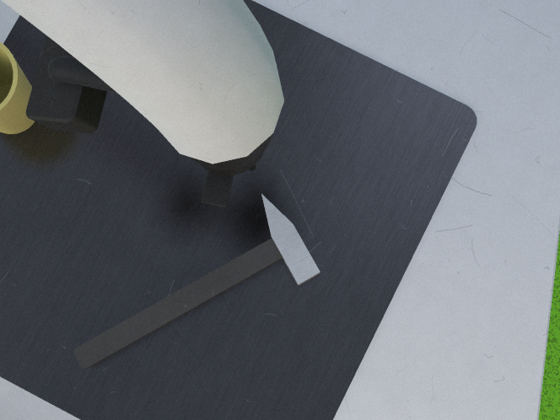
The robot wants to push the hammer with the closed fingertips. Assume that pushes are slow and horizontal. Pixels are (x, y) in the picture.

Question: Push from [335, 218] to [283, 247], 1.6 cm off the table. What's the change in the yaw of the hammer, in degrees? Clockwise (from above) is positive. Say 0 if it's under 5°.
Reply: 0
